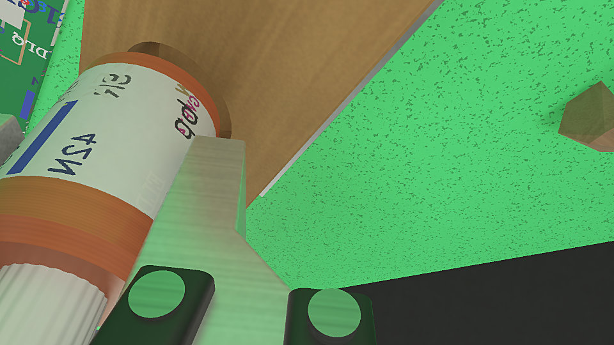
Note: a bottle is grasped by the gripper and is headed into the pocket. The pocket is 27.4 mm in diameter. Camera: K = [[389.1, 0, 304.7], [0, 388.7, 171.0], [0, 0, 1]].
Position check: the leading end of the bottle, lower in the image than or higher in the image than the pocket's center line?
higher

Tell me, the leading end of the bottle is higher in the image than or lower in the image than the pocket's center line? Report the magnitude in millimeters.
higher, 1.9 mm

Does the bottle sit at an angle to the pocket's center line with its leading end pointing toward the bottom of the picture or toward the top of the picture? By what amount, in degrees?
up, 16°

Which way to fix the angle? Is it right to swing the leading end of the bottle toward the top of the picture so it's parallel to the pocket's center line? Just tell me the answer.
no

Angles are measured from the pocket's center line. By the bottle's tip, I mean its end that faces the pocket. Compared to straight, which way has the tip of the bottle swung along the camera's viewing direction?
Away from the camera

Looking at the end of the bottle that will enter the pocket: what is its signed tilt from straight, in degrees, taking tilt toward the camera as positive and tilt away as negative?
-14°

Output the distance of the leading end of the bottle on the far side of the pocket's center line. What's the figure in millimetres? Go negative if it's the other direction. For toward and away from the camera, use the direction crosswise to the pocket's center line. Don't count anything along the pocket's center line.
-3.4

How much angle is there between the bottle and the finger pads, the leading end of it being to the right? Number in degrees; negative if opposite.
0

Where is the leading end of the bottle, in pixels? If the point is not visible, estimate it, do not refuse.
(155, 107)

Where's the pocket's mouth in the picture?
(175, 105)

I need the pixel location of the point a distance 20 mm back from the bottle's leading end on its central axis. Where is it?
(111, 186)

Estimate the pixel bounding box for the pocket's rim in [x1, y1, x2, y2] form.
[121, 41, 231, 158]

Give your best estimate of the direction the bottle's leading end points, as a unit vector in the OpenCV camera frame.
[0.07, -0.72, 0.69]

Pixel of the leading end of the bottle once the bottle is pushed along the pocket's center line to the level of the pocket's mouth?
(177, 91)

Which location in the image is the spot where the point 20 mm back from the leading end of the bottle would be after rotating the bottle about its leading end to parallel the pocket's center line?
(68, 171)
